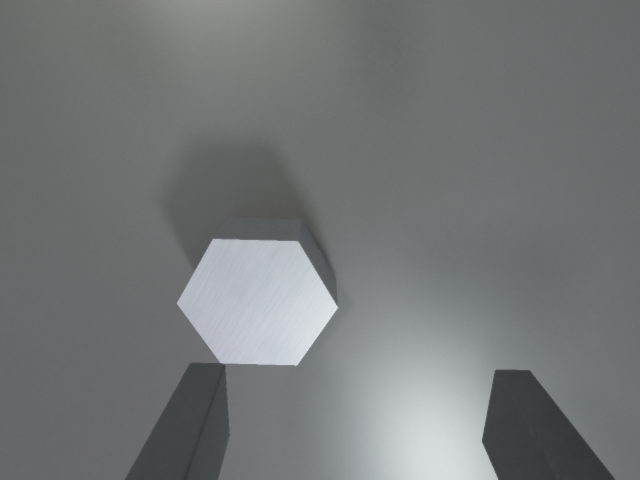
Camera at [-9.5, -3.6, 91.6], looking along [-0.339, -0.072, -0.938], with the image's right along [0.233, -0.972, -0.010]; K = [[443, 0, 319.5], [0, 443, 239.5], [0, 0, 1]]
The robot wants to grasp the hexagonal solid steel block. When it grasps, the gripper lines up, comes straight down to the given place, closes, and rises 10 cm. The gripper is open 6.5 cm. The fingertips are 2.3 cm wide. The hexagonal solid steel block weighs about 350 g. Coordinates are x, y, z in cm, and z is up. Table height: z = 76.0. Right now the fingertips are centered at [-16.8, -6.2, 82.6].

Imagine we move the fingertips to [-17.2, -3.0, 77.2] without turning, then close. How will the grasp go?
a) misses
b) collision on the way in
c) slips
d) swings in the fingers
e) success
e

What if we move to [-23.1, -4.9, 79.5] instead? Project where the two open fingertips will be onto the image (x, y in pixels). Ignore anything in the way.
[180, 472] and [360, 476]

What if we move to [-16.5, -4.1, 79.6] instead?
[183, 312] and [394, 317]

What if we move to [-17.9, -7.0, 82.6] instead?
[252, 442] and [502, 447]

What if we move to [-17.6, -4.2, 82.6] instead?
[144, 411] and [401, 417]

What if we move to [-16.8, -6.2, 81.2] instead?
[238, 366] and [470, 371]
